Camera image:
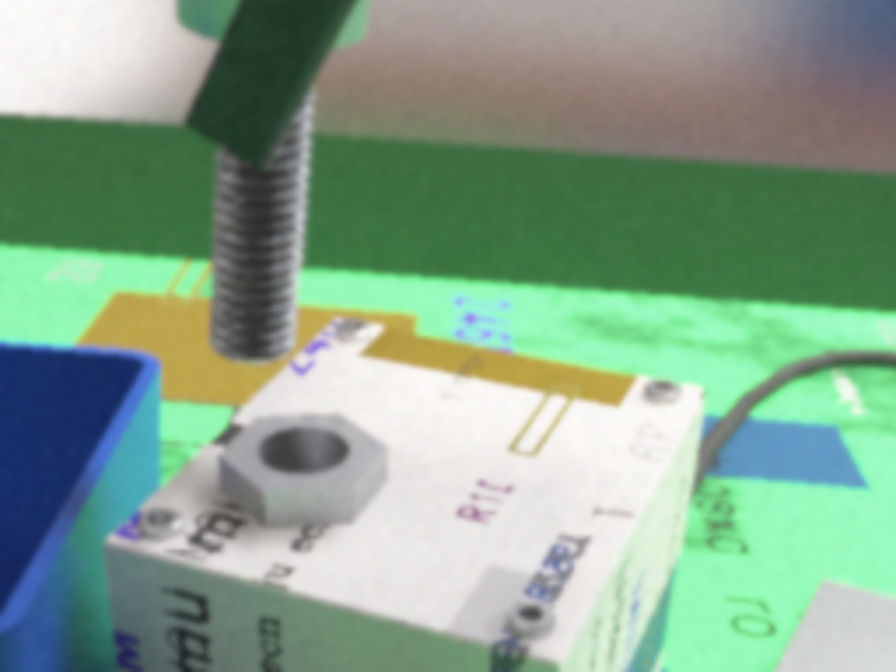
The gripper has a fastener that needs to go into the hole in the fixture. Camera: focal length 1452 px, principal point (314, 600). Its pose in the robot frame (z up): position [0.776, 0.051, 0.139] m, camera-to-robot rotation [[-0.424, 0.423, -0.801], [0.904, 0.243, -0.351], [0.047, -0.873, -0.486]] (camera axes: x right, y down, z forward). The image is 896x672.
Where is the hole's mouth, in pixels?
(303, 450)
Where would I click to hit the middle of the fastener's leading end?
(251, 345)
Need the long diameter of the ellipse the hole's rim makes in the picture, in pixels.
94 px
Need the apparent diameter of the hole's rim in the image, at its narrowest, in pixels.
48 px
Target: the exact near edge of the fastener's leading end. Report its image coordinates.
(251, 364)
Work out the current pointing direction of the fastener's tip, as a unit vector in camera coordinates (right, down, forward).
[-0.08, 0.80, 0.59]
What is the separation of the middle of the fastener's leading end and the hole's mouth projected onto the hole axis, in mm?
9.0 mm
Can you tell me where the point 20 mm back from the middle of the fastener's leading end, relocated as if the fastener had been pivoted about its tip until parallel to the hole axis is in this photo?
(245, 203)
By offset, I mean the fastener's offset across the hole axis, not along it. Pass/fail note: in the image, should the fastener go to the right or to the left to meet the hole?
To the right
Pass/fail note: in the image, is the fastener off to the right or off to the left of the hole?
Off to the left
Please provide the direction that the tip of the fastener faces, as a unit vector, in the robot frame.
[-0.10, -0.09, -0.99]
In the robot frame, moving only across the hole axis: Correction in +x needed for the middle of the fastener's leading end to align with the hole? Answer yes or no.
Yes
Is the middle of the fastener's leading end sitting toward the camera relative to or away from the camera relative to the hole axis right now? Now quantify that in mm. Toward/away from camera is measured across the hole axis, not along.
Away, 13.2 mm
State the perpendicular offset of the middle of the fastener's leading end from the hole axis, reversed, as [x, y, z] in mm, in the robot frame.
[8.7, 11.8, -1.2]
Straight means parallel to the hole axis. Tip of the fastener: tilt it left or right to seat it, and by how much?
Right by 5.4°
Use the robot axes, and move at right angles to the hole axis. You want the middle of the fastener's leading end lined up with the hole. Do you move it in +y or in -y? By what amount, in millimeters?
+y, 11.8 mm
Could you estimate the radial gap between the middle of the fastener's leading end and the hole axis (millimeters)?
14.7 mm
